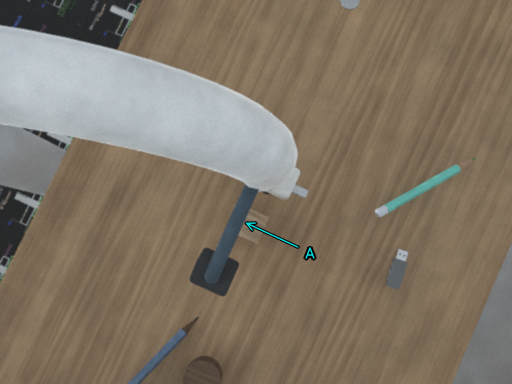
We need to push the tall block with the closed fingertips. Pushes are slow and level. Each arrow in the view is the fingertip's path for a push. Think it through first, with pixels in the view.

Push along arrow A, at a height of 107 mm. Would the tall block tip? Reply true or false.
Center of mass: (248, 225)
Path: (297, 247) to (246, 223)
The push is 107 mm up, and the edge of the base is 17 mm past the center of mass.
Tipping takes table friction over about 0.2, and most tables have more.
Answer: true
